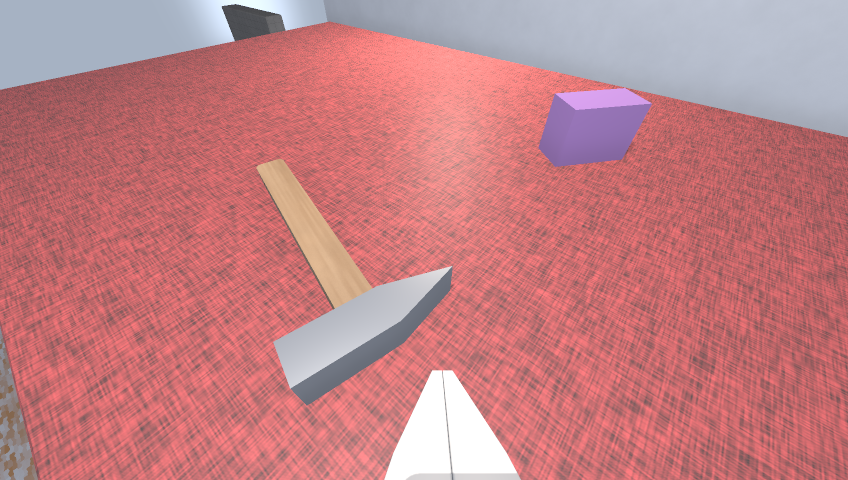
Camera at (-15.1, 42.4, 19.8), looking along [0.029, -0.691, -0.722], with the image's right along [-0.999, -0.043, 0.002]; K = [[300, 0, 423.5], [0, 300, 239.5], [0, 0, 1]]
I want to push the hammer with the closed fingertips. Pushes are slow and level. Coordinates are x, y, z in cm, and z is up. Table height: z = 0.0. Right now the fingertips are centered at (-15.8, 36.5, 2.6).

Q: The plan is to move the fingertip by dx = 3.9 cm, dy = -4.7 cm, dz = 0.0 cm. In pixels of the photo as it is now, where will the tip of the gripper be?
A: (382, 301)

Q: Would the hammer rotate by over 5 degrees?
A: Yes

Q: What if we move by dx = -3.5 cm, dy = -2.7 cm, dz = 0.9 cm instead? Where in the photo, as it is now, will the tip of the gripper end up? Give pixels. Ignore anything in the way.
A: (502, 329)
